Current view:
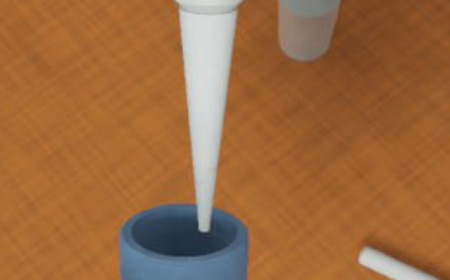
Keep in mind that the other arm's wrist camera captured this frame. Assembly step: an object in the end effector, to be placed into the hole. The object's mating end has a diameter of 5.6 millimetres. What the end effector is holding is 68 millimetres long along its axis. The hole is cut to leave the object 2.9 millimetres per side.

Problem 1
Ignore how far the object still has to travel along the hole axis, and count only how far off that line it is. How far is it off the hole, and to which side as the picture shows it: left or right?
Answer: 2 mm to the right
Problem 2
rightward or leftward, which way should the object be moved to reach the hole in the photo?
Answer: leftward
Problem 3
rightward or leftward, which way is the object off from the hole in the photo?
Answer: rightward
